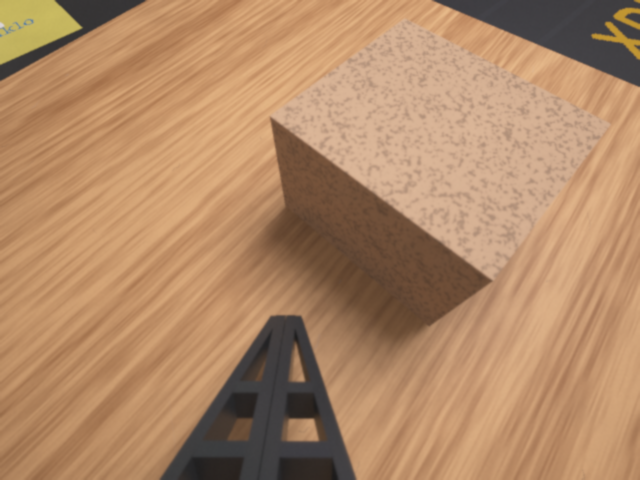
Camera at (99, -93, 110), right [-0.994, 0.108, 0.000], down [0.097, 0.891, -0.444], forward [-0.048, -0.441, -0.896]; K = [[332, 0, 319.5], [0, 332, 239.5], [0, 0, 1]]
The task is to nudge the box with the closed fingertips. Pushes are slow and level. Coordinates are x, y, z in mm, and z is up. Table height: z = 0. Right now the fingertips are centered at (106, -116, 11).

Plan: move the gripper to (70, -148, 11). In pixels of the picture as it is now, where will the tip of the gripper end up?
(387, 216)

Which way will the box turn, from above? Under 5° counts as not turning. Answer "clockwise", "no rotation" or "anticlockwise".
no rotation

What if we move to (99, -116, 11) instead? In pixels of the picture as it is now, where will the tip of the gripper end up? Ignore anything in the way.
(312, 318)

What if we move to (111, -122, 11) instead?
(268, 303)
